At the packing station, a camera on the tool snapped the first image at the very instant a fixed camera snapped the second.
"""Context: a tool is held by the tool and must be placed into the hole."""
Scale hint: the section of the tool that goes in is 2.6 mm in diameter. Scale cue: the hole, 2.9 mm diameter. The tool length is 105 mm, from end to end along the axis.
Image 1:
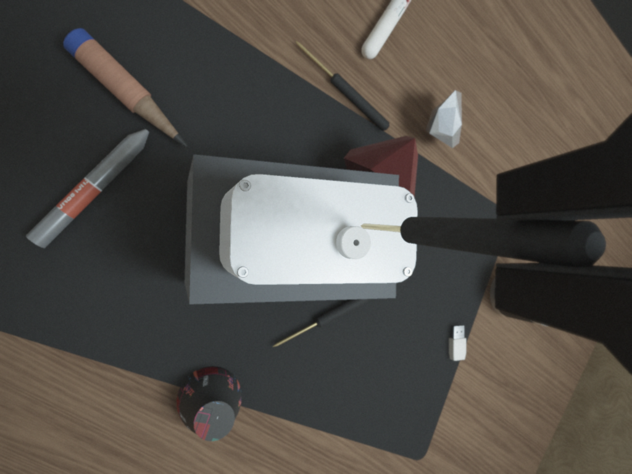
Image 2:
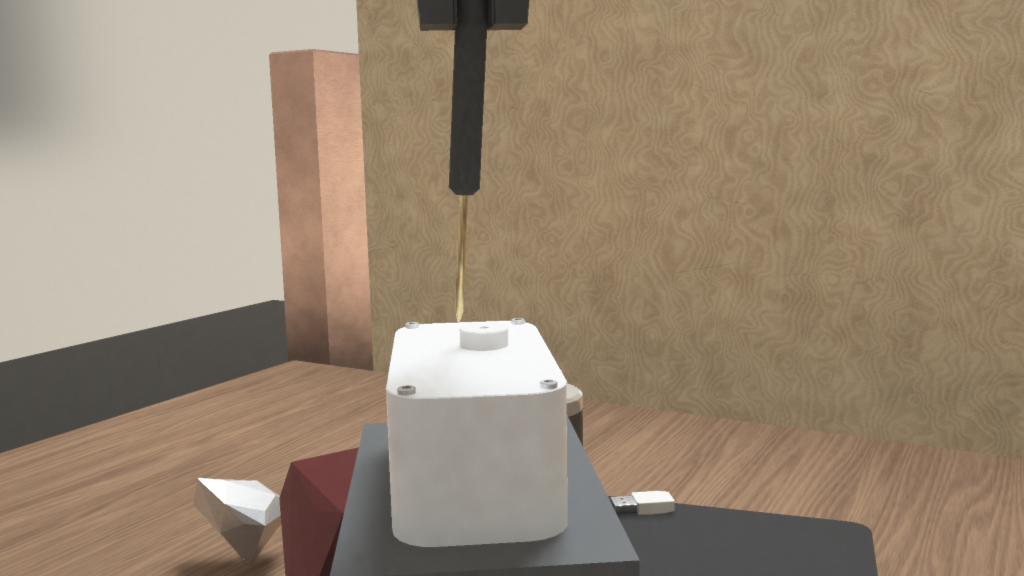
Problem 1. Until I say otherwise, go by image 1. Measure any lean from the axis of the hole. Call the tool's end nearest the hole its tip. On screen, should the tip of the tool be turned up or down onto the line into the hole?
down
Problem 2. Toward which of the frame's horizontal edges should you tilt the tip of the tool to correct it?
Toward the bottom edge
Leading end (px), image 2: [458, 323]
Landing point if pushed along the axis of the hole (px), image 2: [458, 327]
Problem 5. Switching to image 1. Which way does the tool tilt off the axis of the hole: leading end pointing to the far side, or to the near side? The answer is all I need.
Far side
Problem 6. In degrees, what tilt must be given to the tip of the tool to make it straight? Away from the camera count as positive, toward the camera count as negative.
-2°
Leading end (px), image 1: [360, 225]
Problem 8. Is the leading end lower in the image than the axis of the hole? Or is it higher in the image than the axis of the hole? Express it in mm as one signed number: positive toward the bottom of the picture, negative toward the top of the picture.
-8
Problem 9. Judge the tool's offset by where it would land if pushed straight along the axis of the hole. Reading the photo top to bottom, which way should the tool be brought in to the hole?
Toward the bottom
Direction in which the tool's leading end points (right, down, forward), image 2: [-0.05, 0.98, 0.20]
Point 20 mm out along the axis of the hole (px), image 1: [378, 243]
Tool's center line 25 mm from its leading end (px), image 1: [388, 228]
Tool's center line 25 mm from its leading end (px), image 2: [461, 243]
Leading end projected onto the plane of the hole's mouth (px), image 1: [359, 225]
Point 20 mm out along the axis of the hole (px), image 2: [482, 263]
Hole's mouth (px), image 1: [356, 242]
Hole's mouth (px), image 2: [483, 327]
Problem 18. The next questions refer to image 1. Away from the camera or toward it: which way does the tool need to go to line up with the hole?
toward
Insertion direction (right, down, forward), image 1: [-0.35, -0.01, 0.94]
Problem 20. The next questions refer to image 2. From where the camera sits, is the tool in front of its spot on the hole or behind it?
behind
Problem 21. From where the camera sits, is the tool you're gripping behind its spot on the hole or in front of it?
Behind
